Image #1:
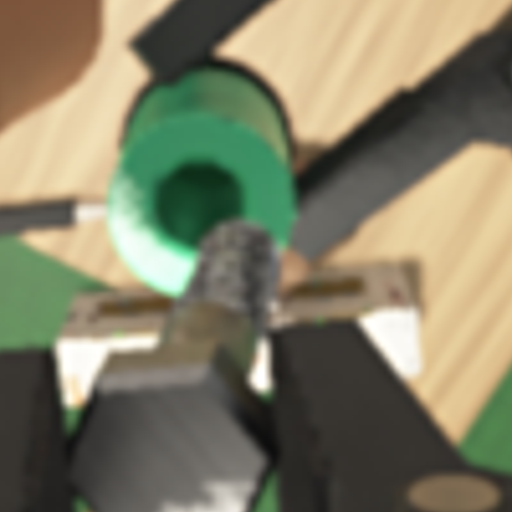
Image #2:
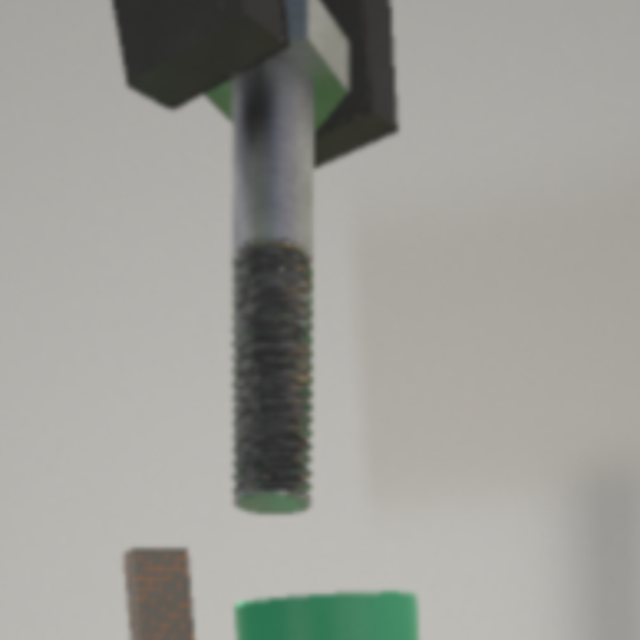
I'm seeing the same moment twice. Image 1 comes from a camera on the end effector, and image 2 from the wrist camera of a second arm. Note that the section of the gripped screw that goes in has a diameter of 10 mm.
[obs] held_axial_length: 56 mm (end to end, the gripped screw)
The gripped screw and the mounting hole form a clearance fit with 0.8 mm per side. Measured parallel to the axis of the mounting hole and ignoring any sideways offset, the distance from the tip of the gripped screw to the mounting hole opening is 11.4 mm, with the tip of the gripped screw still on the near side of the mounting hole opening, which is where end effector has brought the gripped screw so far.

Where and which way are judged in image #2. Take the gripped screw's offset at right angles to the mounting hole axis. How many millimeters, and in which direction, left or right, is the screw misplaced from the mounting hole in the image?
6 mm, left
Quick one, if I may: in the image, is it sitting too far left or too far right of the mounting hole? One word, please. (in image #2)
left
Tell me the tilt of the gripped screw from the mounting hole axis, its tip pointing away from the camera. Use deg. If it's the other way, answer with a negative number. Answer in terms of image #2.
-5
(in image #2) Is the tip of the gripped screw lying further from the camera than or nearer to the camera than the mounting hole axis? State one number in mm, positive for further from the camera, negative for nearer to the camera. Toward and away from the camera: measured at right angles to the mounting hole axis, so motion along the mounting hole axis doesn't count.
-2
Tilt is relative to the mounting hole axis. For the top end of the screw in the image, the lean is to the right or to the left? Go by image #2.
right
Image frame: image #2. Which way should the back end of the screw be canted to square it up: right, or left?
It should be canted left.
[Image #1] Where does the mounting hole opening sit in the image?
(199, 208)
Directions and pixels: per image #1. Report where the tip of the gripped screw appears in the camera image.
(241, 260)
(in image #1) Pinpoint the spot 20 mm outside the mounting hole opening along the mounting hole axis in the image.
(195, 253)
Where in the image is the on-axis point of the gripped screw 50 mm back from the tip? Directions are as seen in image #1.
(176, 436)
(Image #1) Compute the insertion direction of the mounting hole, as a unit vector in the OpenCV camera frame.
[0.06, -0.35, 0.93]
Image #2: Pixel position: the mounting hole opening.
(325, 598)
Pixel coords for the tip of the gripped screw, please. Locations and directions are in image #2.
(272, 506)
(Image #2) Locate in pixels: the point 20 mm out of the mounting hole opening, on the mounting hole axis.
(315, 434)
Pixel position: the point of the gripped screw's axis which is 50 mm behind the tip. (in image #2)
(273, 86)
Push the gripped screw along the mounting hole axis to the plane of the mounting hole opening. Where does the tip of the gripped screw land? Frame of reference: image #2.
(278, 600)
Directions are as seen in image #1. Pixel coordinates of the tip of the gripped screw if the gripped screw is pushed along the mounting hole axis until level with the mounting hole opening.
(240, 234)
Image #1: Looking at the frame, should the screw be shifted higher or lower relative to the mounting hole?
Higher
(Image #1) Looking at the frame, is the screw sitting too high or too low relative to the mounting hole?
Too low
